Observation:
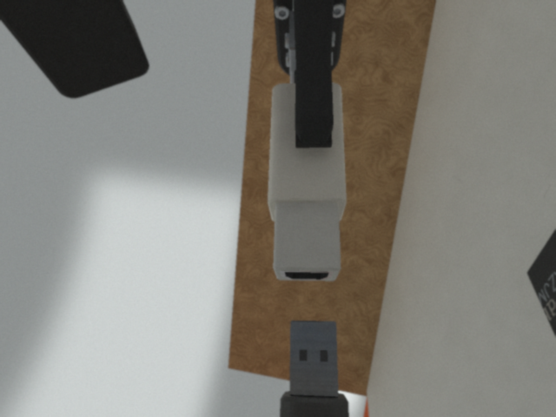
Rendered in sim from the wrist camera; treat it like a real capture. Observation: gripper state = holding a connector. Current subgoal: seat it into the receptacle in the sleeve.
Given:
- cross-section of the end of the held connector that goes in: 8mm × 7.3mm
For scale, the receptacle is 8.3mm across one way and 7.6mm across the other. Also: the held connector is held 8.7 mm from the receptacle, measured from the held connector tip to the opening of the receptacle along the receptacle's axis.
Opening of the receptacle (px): (306, 275)
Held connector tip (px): (313, 322)
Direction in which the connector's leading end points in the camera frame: [0.03, -0.93, 0.36]
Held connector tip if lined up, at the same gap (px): (306, 322)
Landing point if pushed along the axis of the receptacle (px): (313, 275)
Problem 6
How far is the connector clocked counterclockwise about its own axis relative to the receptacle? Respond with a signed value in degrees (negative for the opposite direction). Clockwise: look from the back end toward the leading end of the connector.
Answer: 2
